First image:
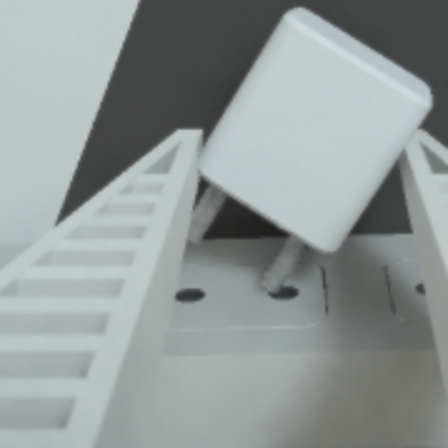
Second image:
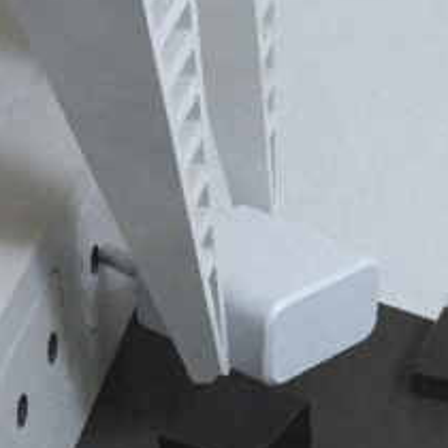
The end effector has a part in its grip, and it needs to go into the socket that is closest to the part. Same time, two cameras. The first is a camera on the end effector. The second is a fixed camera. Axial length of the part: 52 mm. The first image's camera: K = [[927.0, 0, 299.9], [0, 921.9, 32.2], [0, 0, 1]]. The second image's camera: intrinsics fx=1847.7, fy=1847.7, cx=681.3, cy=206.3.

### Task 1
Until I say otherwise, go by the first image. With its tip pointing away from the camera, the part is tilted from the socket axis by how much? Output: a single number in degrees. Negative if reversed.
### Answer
5

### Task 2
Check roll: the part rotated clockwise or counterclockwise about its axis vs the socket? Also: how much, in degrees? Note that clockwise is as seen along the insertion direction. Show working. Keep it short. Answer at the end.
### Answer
Across its tip, its midline runs from [180, 232] to [277, 293]
Matched to the socket, that would run from [179, 235] to [278, 289]
So it's rolled about 8° clockwise
=> clockwise, 8°

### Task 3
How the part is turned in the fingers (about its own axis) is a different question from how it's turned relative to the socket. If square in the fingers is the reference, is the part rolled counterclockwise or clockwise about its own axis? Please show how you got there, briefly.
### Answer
Across its tip, its midline runs from [180, 232] to [277, 293]
Square in the fingers, that would run from [179, 235] to [278, 289]
So it's rolled about 9° clockwise
=> clockwise

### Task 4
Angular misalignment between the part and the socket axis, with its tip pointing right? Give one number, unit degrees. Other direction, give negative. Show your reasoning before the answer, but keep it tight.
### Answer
Tip at [228, 262]
50 mm back along its center line: [358, 58]
If it were straight, that would be at [217, 21]
The difference has a component of 137.8 px right
At about 5.16 px/mm, that's 137.8 / 5.16 = 26.7 mm
Its tail end leans asin(26.7 / 50) = 32° that way, so its tip points left
=> -32
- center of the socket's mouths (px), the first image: [236, 294]
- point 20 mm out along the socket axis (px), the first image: [232, 200]
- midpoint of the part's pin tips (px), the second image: [139, 238]
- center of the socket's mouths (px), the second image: [107, 234]
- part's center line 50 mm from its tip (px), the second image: [320, 320]
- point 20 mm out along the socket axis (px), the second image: [204, 240]
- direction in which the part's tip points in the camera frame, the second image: [-0.84, -0.31, 0.44]
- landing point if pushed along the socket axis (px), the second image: [109, 236]
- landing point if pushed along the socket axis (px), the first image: [230, 291]
